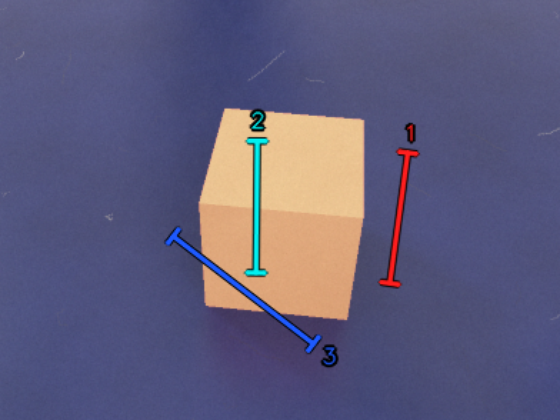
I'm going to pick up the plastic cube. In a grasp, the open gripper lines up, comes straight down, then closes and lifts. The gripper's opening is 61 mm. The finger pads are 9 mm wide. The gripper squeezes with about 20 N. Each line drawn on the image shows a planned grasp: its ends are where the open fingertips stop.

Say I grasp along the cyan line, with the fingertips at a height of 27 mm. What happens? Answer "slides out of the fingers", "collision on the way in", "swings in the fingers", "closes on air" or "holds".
holds
